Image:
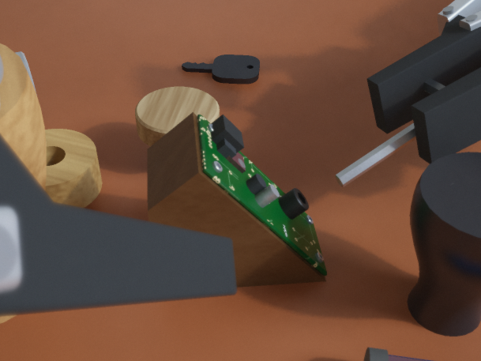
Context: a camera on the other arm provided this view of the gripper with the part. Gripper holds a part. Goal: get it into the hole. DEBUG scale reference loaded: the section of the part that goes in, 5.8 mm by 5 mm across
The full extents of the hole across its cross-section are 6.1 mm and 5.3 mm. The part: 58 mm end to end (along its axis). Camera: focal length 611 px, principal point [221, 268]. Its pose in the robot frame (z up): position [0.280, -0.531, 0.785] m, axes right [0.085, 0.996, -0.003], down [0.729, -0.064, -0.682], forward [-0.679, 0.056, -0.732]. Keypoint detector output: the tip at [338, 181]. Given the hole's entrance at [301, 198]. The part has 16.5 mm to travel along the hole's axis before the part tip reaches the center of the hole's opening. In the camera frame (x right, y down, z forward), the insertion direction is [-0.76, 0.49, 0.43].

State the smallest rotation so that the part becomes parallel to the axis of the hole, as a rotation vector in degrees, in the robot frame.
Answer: [15, 12, -14]
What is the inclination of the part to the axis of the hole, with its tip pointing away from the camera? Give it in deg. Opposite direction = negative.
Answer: -24.2
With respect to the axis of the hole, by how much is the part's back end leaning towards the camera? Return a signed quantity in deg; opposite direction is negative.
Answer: -24.2
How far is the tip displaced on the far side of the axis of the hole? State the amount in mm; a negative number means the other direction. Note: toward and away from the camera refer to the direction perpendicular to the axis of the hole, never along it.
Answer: -2.1
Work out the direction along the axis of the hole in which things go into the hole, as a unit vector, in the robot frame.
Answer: [0.00, -0.76, -0.65]
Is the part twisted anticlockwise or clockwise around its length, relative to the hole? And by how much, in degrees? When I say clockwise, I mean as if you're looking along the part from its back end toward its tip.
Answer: Can't tell exactly from this view: probably between 28.0° clockwise and 4.0° anticlockwise. A closer look or another angle would help.
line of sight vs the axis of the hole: 74.2°
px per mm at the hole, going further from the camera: 0.7
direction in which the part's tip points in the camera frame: [-0.83, 0.55, 0.02]
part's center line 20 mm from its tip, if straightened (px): [383, 152]
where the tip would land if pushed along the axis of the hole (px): [304, 204]
